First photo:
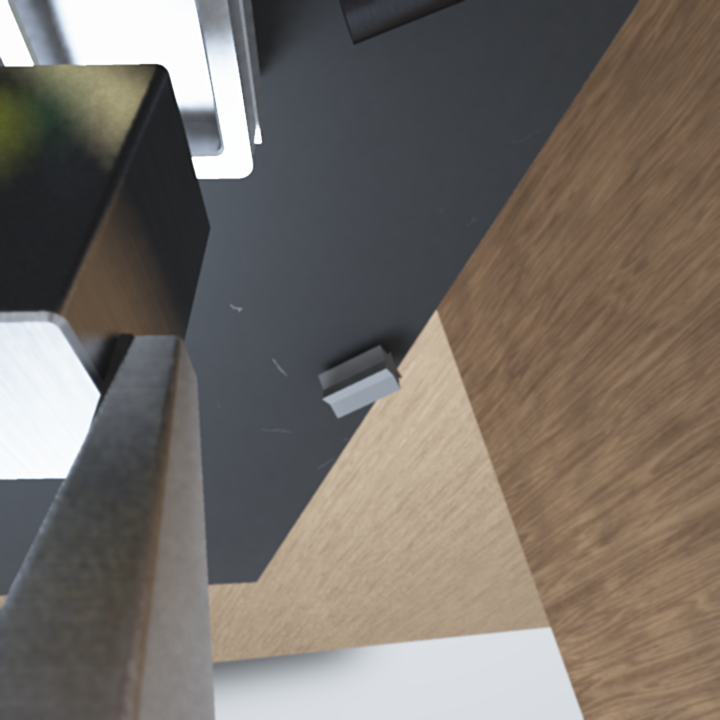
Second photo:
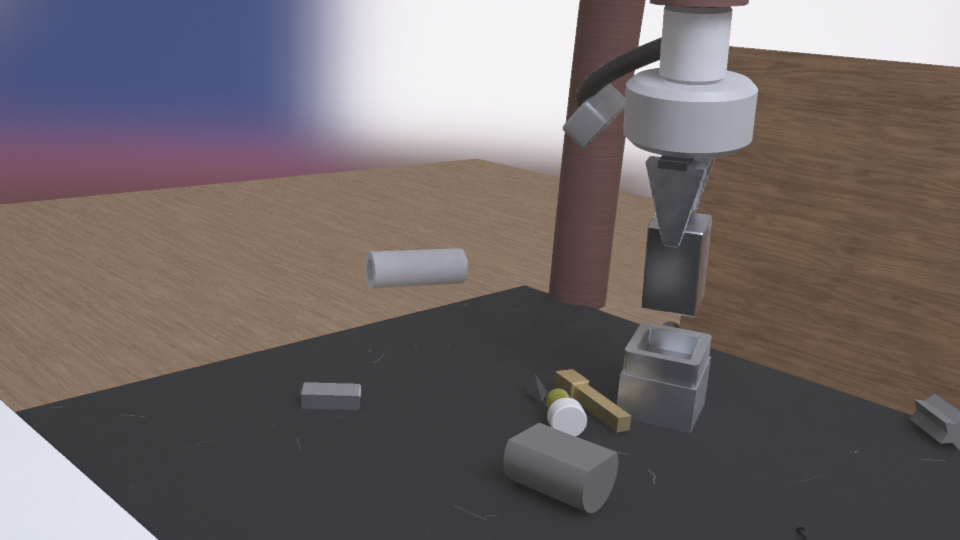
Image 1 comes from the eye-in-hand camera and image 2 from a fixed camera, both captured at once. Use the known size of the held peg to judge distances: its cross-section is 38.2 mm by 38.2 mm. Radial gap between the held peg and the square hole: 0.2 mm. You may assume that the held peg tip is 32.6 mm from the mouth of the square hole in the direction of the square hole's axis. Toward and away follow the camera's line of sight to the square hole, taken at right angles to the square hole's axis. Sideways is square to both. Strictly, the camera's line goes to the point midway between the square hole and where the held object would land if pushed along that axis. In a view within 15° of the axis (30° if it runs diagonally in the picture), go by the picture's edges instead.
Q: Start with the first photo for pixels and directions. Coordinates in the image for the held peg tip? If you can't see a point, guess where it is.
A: [100, 158]

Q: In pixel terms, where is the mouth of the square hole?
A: [127, 82]

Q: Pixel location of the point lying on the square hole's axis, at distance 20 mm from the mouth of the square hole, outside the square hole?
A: [109, 127]

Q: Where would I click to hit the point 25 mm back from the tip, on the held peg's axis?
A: [62, 236]

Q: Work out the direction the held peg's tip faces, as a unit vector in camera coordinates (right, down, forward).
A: [-0.01, -0.78, 0.63]

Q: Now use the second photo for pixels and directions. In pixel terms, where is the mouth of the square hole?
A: [668, 342]

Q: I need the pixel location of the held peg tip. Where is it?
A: [673, 301]

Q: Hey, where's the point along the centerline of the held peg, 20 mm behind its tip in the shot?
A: [675, 276]

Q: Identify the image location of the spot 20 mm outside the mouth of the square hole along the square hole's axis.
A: [671, 318]

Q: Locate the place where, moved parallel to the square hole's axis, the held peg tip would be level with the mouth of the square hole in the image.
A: [668, 341]

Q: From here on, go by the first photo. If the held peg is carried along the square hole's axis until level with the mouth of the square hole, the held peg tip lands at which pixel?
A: [131, 81]

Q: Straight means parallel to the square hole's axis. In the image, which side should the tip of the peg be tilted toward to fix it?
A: Left

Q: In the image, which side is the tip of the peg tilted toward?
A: Right

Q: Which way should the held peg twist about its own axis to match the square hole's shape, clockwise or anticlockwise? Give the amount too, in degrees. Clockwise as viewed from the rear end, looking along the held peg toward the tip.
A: 1° clockwise

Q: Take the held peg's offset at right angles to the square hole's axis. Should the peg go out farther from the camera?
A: Yes

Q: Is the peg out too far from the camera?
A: No

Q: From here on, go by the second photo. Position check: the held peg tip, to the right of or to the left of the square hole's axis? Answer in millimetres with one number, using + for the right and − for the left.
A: 0
